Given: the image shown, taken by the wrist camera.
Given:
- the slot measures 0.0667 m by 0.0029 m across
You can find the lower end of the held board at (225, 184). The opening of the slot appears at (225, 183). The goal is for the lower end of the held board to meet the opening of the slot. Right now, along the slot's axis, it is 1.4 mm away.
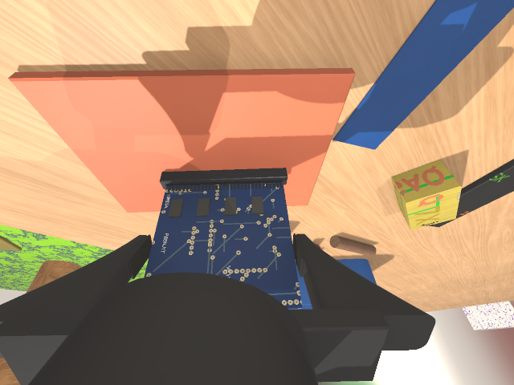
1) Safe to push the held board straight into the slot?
Yes. It's lined up and straight, so push it straight in.
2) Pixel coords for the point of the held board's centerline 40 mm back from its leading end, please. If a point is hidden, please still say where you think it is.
(222, 253)
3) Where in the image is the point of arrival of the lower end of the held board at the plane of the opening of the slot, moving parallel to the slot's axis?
(225, 183)
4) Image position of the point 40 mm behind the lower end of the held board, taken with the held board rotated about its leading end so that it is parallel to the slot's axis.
(223, 253)
